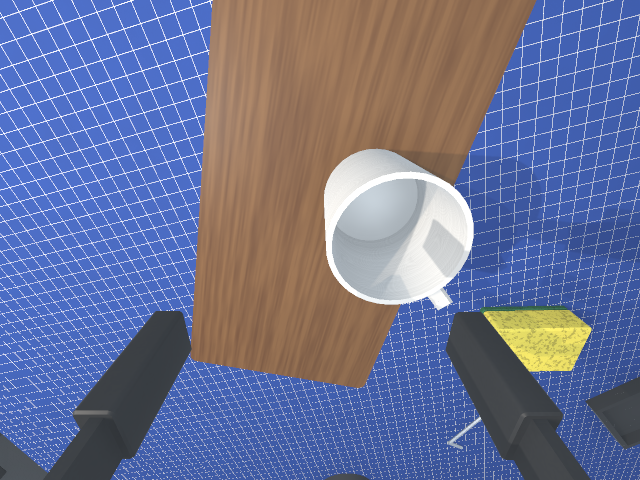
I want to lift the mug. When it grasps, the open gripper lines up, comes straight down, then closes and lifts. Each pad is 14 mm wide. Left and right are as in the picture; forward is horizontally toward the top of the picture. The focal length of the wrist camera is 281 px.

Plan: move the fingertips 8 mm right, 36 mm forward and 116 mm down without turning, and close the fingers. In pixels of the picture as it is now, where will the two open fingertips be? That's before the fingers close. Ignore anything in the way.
(265, 161) and (397, 162)

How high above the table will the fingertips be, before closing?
58 mm

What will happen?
A finger hits the mug on the way in.

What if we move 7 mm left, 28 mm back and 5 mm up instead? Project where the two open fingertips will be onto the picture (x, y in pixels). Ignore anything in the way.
(177, 403) and (420, 403)

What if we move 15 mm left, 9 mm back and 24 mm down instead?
(180, 306) and (385, 307)
